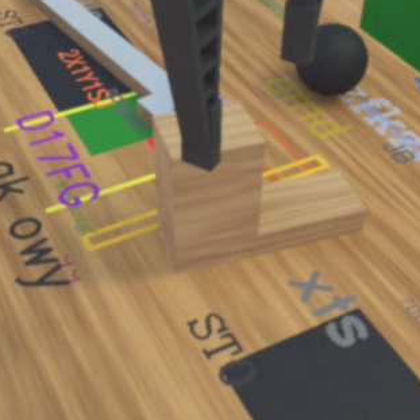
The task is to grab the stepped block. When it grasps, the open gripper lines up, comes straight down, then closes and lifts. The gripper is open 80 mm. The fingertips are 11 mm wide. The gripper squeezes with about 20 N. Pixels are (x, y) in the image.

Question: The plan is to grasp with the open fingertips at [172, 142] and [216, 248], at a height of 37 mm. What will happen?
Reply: It's held firmly, and lifts cleanly.
